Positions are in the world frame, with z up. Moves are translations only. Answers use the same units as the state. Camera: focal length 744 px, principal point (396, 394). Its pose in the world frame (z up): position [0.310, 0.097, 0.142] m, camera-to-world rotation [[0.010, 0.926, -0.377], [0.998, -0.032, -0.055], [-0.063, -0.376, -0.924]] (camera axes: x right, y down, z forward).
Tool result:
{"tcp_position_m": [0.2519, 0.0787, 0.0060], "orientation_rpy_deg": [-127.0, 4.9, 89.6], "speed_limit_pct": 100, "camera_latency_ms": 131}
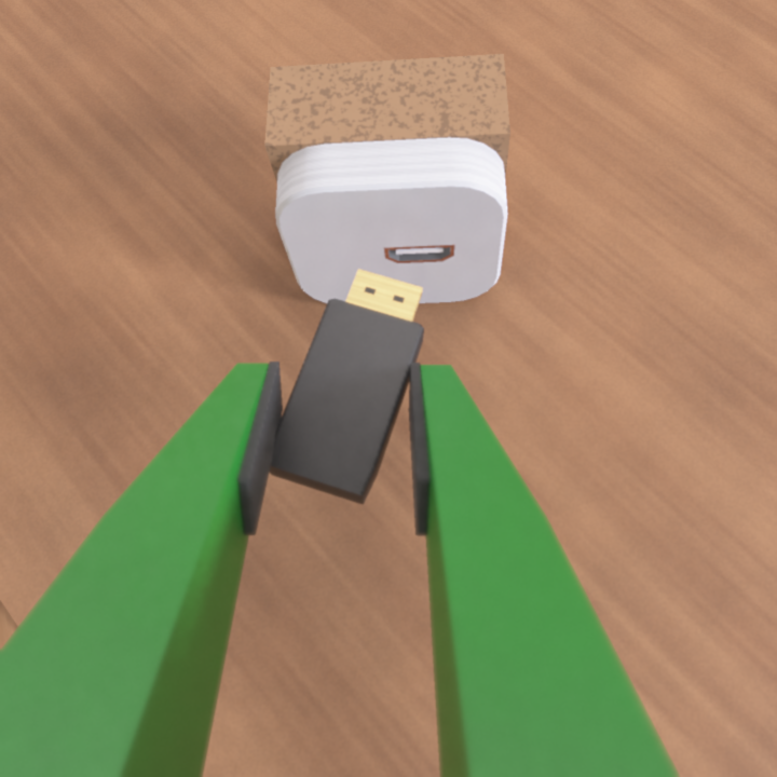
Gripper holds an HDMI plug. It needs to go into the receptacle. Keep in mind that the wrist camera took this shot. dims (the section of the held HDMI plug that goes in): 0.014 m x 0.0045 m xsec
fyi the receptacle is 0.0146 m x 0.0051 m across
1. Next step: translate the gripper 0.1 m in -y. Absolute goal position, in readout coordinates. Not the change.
[0.2519, -0.0213, 0.0060]
